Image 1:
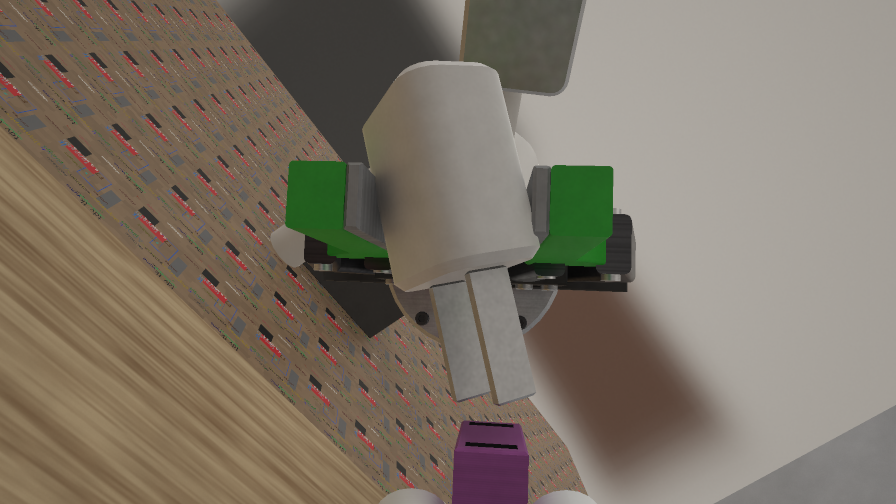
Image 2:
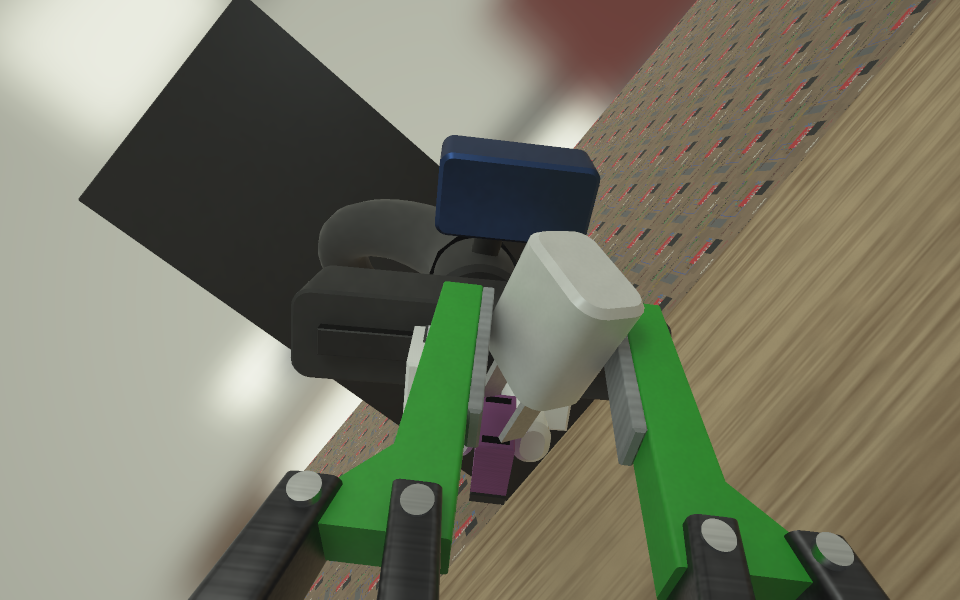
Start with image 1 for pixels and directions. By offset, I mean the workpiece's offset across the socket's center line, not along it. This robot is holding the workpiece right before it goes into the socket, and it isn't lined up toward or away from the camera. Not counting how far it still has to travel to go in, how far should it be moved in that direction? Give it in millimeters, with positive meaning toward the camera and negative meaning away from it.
+3 mm

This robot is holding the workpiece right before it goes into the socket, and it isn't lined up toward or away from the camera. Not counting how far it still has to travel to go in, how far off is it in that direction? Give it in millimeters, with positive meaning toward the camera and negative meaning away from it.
-3 mm

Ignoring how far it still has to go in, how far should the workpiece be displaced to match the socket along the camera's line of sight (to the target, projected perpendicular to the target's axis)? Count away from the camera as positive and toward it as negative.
-3 mm

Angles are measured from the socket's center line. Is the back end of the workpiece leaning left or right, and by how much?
Left, 15°

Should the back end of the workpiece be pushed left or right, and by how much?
Right, 15°

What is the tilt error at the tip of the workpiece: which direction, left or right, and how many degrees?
Right, 15°
